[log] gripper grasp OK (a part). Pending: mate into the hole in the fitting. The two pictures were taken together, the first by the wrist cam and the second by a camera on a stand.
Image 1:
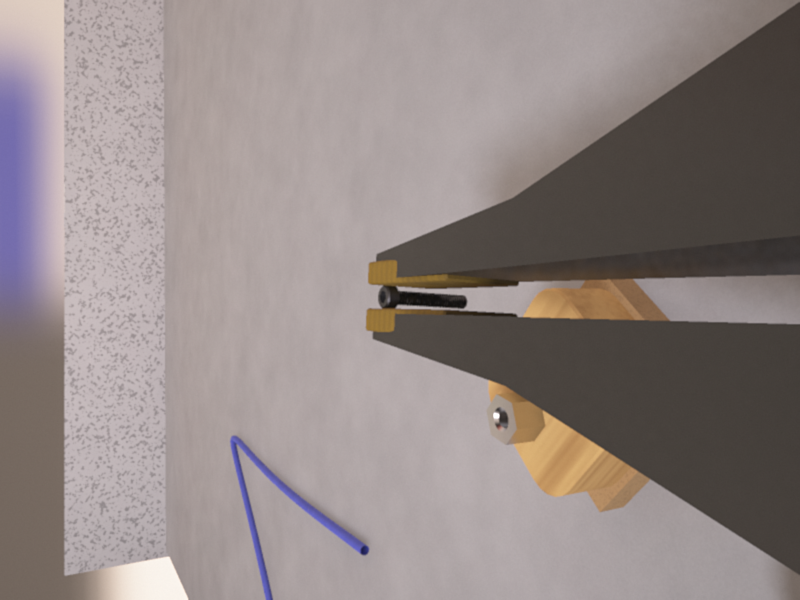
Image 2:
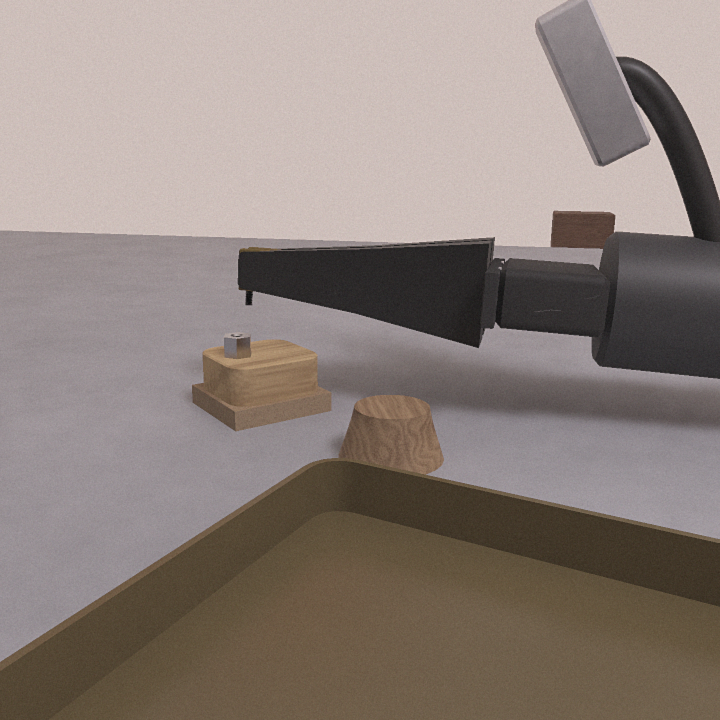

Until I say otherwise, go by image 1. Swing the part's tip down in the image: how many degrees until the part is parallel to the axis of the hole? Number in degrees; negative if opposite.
-3
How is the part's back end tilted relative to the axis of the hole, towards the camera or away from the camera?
towards
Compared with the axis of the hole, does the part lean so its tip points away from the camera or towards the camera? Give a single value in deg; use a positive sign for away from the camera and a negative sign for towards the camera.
3
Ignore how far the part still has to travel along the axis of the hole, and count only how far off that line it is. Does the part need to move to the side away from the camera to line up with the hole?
No
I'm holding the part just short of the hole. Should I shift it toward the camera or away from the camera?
I should shift it toward the camera.
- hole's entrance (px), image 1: (501, 419)
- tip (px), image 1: (463, 302)
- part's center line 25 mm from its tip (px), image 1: (386, 297)
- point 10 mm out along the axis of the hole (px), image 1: (471, 422)
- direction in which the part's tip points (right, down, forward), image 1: [0.86, 0.05, 0.51]
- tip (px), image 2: (248, 305)
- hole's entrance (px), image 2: (237, 335)
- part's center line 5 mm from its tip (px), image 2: (249, 295)
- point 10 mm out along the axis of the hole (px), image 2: (236, 314)
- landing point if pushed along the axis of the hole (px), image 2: (249, 320)
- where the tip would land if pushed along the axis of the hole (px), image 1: (487, 302)
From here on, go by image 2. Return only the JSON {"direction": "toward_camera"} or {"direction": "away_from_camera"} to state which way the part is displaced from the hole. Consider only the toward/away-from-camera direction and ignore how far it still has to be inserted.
{"direction": "away_from_camera"}
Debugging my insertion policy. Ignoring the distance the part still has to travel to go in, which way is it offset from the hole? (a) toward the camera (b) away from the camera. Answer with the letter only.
b
